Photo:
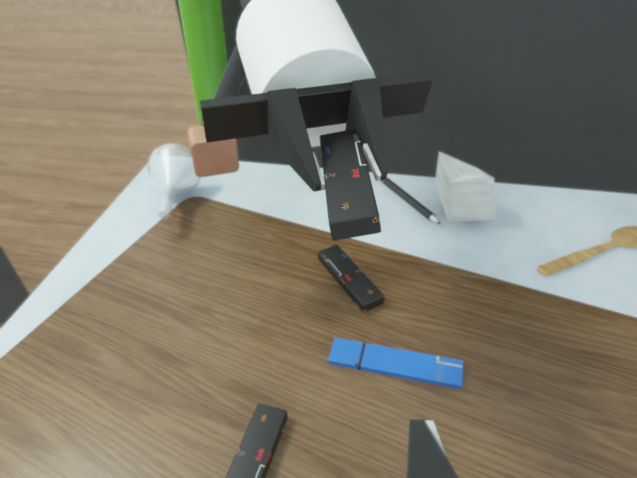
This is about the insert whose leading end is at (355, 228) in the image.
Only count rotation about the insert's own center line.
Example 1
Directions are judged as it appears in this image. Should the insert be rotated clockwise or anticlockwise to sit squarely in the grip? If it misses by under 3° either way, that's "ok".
Clockwise
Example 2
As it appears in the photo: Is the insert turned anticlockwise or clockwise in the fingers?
Anticlockwise
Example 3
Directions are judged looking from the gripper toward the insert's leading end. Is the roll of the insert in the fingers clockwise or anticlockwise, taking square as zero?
Clockwise
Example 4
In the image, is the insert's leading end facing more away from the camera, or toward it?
Toward
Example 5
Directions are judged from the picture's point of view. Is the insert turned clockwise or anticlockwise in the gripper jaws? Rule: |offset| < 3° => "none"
Anticlockwise
